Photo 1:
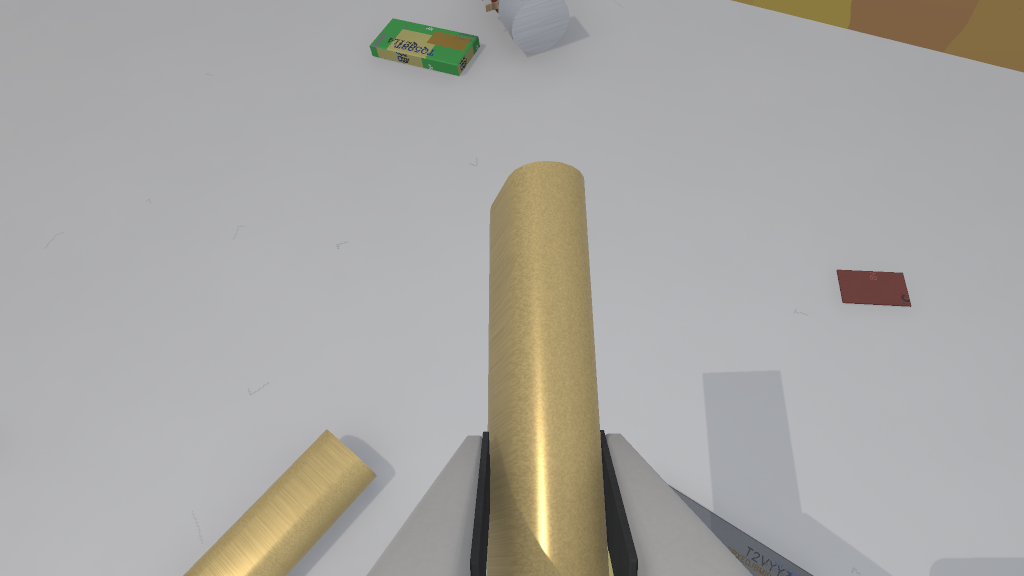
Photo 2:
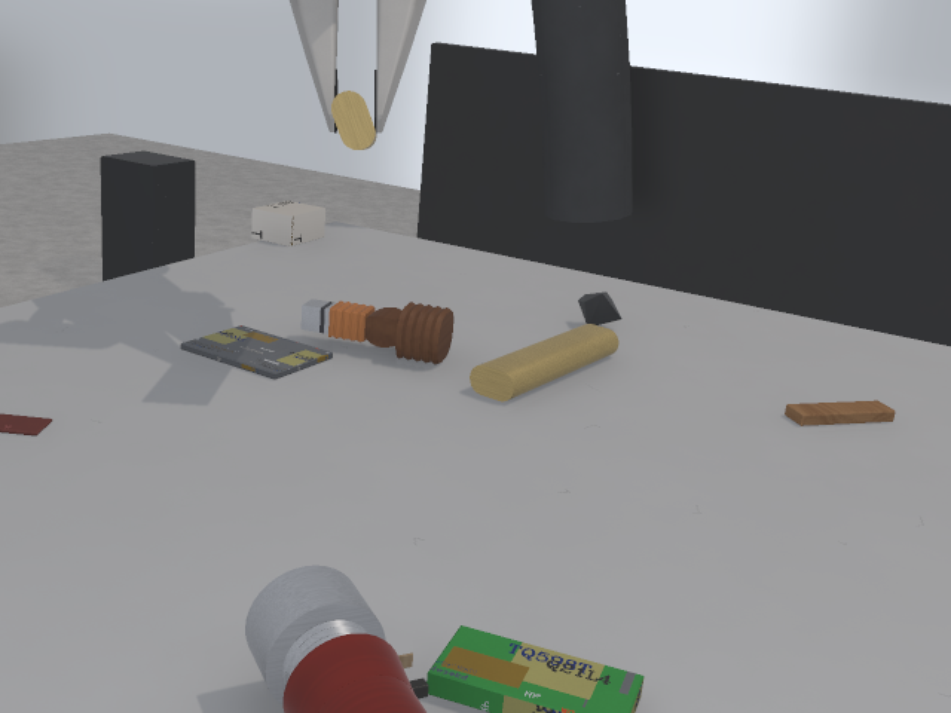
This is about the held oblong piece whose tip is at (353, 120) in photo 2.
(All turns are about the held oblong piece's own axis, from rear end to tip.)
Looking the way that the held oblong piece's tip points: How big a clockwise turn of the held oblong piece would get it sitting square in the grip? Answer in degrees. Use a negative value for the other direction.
-20
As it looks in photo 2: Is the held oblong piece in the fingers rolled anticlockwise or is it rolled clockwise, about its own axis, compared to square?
Anticlockwise
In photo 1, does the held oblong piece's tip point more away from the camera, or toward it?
Away
